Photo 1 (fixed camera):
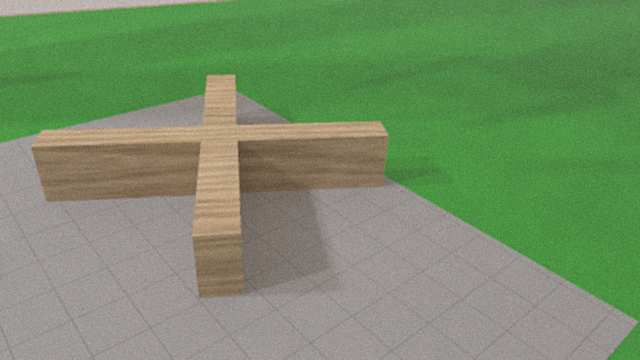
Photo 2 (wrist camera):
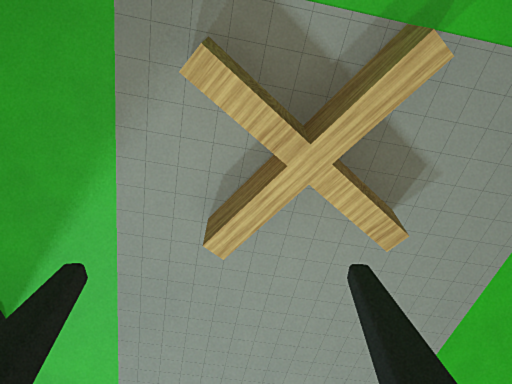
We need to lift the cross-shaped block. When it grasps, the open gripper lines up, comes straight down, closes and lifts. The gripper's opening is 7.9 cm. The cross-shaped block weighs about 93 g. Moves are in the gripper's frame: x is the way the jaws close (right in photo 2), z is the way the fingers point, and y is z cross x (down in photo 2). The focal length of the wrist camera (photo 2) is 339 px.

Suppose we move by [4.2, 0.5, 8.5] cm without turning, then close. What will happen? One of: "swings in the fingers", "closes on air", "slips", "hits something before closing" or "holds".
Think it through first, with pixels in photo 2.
Open fingertips: [237, 165] and [386, 166]
Their height above the table: 3.3 cm
Way in: clear.
Between the pads: nothing. They close 0.3 cm short of it.
Answer: closes on air
